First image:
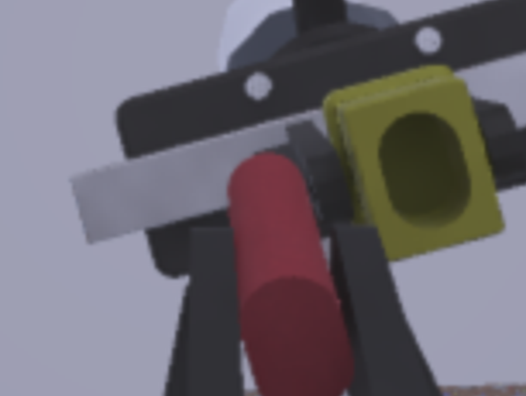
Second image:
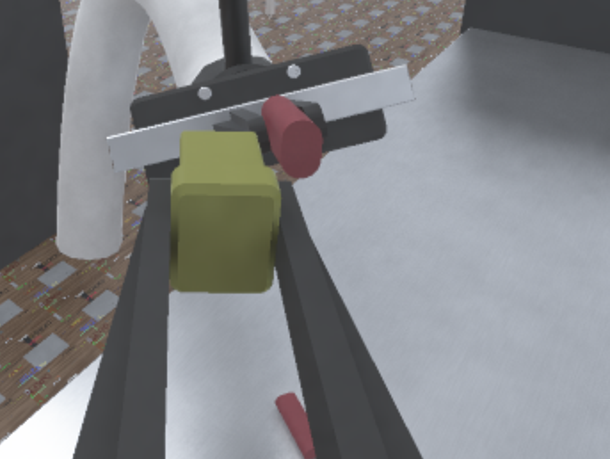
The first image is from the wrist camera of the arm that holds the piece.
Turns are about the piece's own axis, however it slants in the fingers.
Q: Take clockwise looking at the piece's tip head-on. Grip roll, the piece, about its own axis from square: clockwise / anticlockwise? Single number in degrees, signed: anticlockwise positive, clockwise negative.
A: -15
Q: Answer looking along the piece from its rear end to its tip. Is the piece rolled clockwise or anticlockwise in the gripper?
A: Anticlockwise
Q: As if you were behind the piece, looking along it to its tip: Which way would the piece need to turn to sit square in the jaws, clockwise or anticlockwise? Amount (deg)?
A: Clockwise, 15°
